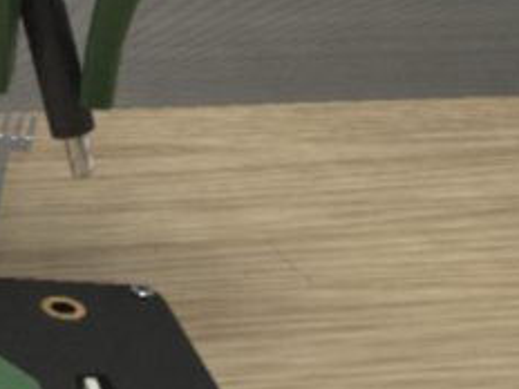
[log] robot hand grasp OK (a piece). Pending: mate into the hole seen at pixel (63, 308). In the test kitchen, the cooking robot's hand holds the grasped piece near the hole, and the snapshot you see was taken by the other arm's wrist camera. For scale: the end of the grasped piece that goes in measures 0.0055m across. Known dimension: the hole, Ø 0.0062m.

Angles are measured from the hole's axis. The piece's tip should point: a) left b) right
a

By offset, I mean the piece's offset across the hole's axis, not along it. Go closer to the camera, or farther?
Closer.
